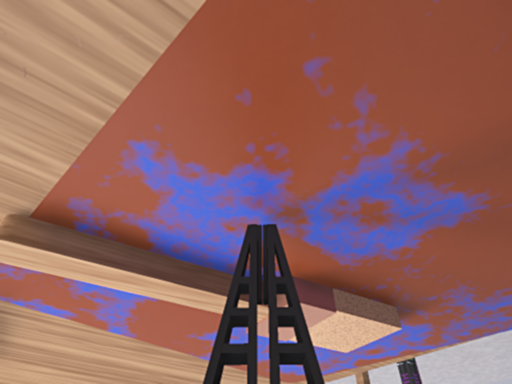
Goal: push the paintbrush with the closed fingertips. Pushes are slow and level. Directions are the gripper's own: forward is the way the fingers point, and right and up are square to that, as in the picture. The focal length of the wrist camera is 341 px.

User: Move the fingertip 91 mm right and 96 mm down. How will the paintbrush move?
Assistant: It slides along with almost no turn.
